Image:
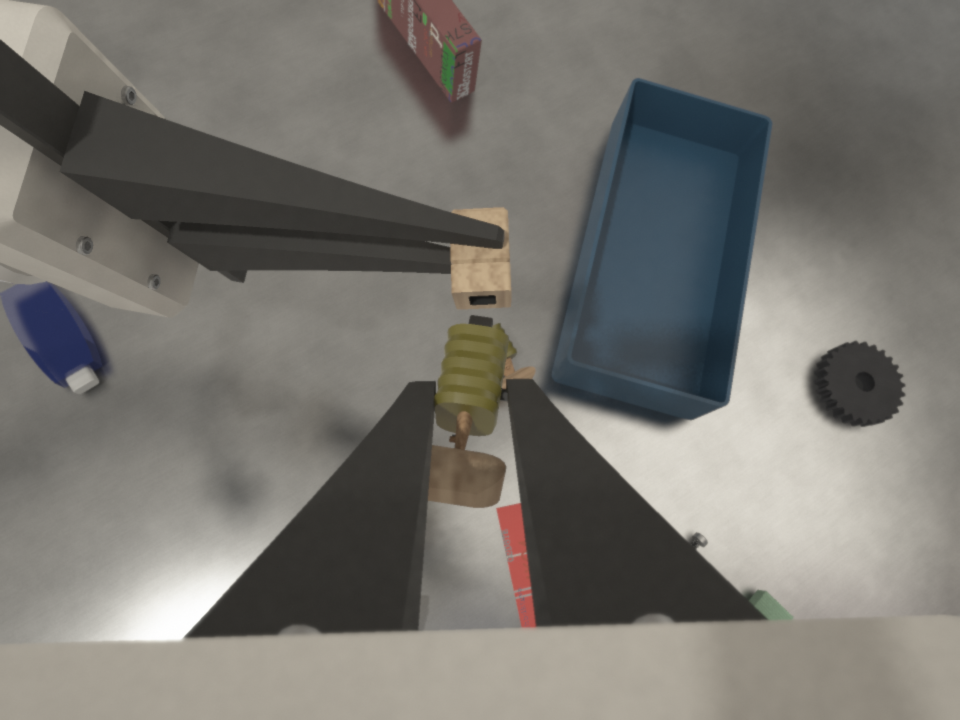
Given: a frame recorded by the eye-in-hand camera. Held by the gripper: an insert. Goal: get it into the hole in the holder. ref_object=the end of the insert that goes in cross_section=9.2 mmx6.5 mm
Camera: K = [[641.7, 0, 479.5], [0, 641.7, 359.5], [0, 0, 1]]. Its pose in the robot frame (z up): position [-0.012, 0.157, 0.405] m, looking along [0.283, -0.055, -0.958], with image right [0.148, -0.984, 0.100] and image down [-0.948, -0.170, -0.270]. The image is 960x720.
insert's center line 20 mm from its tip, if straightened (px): (483, 396)
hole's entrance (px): (482, 300)
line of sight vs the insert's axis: 60°
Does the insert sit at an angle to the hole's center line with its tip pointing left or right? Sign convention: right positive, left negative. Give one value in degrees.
10
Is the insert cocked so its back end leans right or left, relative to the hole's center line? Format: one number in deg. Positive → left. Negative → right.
10
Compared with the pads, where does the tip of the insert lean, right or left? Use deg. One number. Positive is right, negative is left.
10
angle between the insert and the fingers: 41°
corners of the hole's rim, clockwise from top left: (468, 296), (495, 294), (496, 304), (470, 305)
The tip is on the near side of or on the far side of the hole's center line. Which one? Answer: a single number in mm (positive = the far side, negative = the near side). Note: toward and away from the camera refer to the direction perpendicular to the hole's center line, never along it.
-2.3
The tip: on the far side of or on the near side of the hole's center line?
near side
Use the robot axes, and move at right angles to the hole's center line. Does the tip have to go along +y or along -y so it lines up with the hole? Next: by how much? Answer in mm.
0.9 mm -y
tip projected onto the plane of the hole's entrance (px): (480, 298)
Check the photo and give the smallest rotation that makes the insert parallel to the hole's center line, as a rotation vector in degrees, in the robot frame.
[2, -17, 12]
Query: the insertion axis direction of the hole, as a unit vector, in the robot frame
[0.98, 0.19, 0.10]
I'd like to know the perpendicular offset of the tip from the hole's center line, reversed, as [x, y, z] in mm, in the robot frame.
[0.4, -0.9, -2.2]
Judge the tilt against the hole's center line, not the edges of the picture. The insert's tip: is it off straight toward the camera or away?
Away, by 18°.
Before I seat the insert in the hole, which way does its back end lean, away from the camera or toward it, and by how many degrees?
Toward the camera, by 18 degrees.
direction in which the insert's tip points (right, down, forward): [0.15, -0.88, 0.46]
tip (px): (481, 324)
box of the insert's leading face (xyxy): [470, 314, 492, 333]
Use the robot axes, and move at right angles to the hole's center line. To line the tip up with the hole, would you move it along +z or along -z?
-z
